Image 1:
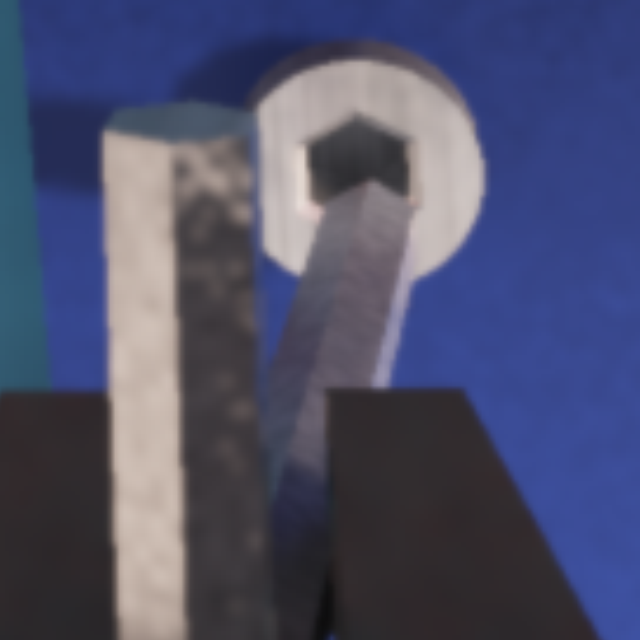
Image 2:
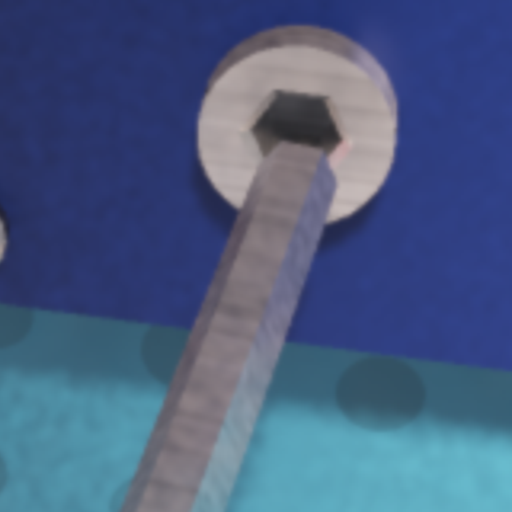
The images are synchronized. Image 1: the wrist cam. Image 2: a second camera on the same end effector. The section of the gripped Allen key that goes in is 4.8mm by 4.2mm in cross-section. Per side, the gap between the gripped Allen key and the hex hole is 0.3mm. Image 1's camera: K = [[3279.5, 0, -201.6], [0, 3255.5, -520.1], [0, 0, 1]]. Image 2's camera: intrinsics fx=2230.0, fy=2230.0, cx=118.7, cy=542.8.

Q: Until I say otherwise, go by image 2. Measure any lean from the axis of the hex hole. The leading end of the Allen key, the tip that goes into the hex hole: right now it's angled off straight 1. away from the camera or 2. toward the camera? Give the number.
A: 2

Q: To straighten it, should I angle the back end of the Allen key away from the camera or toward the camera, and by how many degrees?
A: Toward the camera, 8 degrees

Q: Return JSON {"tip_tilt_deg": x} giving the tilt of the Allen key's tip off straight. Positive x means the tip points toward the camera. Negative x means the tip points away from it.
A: {"tip_tilt_deg": 8}

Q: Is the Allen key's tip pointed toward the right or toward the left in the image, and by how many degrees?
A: Toward the right, 7°
